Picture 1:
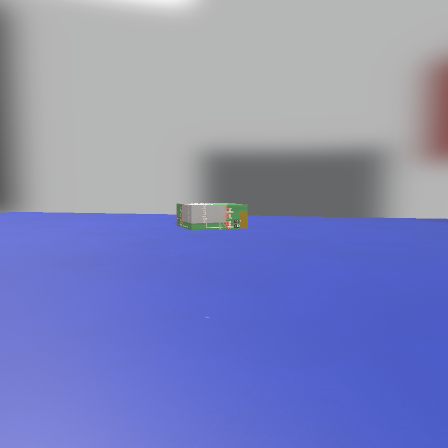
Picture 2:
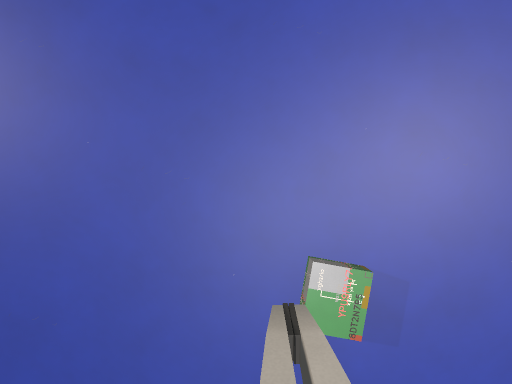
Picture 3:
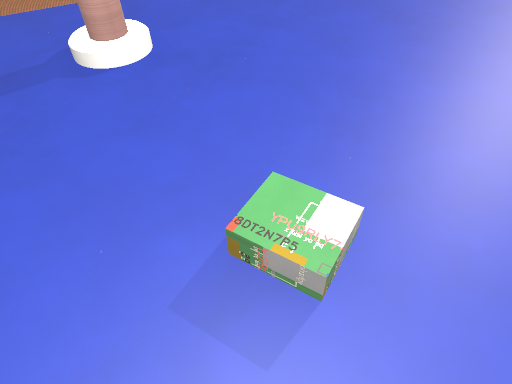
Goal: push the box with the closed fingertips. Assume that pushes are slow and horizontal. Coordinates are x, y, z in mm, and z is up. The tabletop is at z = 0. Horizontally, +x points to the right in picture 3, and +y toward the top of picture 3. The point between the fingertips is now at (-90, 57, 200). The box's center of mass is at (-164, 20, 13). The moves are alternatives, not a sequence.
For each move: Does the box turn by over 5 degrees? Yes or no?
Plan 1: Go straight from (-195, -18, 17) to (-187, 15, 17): Yes
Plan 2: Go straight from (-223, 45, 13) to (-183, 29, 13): No
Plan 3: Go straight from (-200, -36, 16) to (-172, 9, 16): No
